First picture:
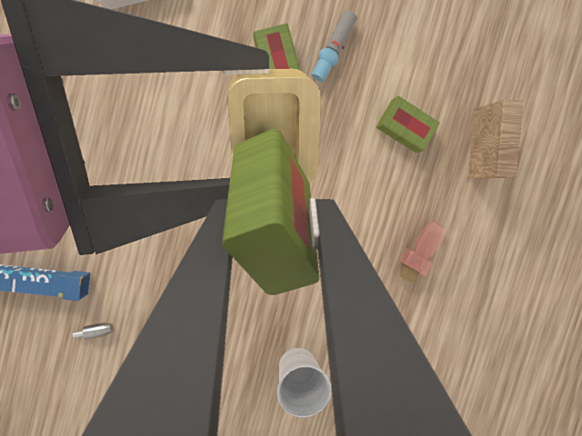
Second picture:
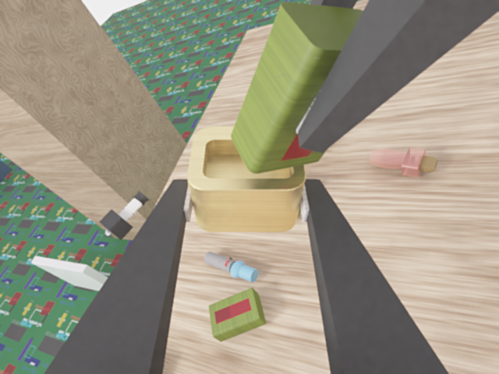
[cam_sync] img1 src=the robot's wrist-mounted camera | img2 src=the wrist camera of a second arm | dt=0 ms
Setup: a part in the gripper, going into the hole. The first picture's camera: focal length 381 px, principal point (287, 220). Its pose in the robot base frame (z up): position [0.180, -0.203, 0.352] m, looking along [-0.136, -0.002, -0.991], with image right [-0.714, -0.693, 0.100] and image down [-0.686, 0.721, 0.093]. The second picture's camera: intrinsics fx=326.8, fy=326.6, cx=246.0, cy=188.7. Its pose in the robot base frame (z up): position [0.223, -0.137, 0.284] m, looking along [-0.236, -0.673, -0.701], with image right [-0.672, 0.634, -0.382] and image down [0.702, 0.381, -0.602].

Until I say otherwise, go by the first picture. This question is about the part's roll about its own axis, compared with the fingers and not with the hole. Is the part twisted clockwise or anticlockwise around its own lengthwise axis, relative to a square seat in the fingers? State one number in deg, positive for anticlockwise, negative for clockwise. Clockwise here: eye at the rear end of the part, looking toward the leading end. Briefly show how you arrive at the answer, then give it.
Across its leading end, its midline runs from (251, 176) to (296, 159)
Square in the fingers, that would run from (248, 168) to (298, 167)
So it's rolled about 26° anticlockwise
Final answer: 26

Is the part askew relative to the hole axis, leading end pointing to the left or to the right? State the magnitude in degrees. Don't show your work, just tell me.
Right, 7 degrees

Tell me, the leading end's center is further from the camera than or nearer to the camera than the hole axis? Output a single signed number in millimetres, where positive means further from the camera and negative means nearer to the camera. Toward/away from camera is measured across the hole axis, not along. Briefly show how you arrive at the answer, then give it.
The first picture: leading end at (273, 168), hole at (272, 137)
The second picture: leading end at (276, 147), hole at (247, 157)
Let g be the gap along the axis, d the offset away from the first picture's camera, and s the offset to the right in the first picture
s ≈ -2.1 mm
In the first picture it looks 10.9 mm out along the axis: 0.28 g + 0.96 d + 0.02 s = 10.9
In the second picture it looks 3.8 mm out along the axis: 0.72 g + 0.14 d + 0.68 s = 3.8
Solving: g = 5.3 mm, d = 9.8 mm
Final answer: 9.8

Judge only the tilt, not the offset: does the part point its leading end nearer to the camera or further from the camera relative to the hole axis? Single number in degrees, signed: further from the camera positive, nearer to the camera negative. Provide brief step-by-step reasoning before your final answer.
Leading end at (273, 168)
30 mm back along its center line: (273, 225)
If it were straight, that would be at (280, 201)
The difference has a component of 24.0 px further from the camera
At about 2.84 px/mm, that's 24.0 / 2.84 = 8.5 mm
Its rear end leans asin(8.5 / 30) = 16° that way, so its leading end points nearer to the camera
Final answer: -16

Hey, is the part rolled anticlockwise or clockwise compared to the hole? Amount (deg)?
Anticlockwise, 26 degrees
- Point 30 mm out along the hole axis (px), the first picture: (279, 164)
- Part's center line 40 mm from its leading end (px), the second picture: (334, 45)
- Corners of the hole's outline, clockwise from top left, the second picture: (206, 139), (289, 139), (294, 178), (201, 178)
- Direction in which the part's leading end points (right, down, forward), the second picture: [-0.30, 0.56, 0.77]
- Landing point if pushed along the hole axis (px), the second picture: (275, 158)
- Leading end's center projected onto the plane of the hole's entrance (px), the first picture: (272, 163)
